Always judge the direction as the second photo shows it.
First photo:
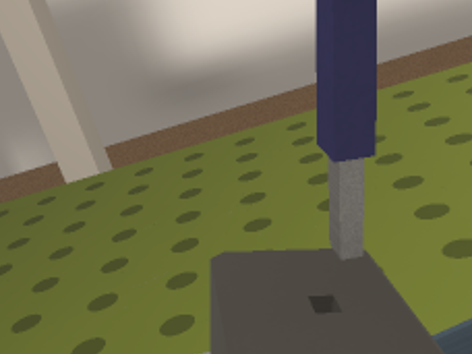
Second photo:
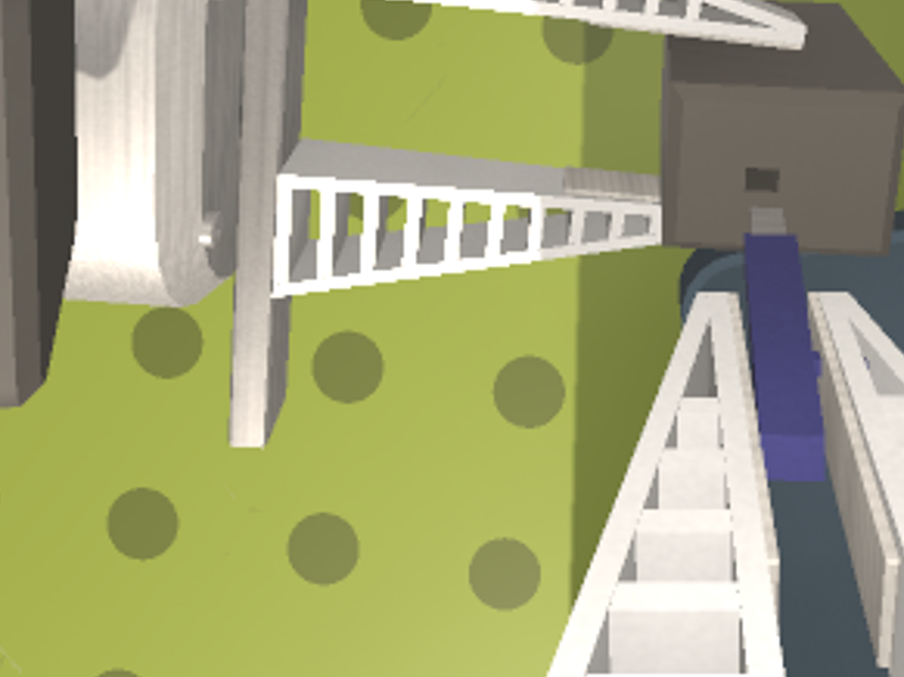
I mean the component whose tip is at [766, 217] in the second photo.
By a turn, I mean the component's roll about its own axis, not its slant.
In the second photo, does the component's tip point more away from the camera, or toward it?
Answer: Away
